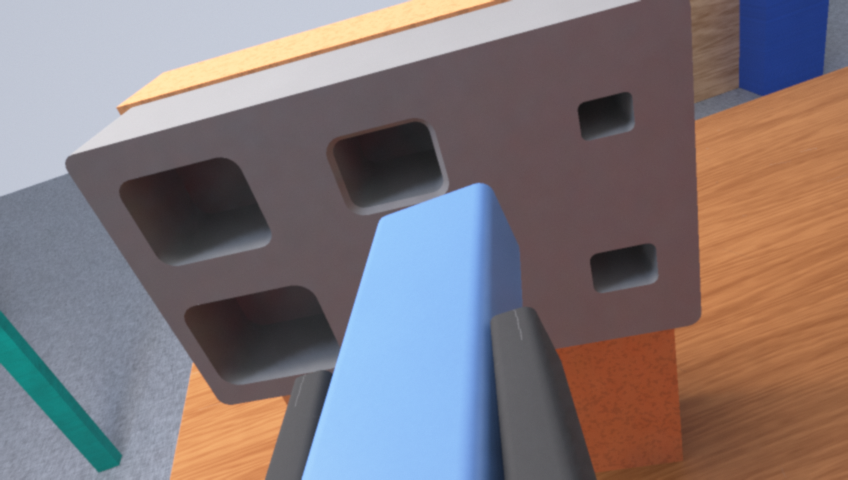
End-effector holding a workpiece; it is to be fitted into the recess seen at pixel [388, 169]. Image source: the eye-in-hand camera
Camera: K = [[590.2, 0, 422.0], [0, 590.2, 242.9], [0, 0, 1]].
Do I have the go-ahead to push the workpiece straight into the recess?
Not yet. Tilt the workpiece's back end 3° right and 3° to the near side, pivoting on its tip. Twist it 10° clockwise, as seen from its back end. Shift the workpiece 15.9 mm left and 6.8 mm to the far side. Then slide it straight in.
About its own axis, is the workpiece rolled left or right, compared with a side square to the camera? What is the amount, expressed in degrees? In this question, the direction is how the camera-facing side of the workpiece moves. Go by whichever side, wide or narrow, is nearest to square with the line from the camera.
30° left
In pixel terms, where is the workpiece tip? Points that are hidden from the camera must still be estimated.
(448, 237)
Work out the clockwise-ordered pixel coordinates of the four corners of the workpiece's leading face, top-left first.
(373, 219), (487, 178), (523, 255), (415, 289)
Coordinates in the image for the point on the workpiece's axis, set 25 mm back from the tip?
(439, 320)
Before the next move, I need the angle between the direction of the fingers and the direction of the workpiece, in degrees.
5
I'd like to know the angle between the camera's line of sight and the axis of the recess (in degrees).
26
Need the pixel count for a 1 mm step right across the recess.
3.7
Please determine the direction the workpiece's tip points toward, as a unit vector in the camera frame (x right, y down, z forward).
[0.10, -0.57, 0.81]
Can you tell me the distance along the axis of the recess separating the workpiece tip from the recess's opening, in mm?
42.7
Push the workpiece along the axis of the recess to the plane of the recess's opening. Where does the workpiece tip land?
(449, 152)
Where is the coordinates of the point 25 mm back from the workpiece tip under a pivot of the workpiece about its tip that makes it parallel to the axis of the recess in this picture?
(448, 316)
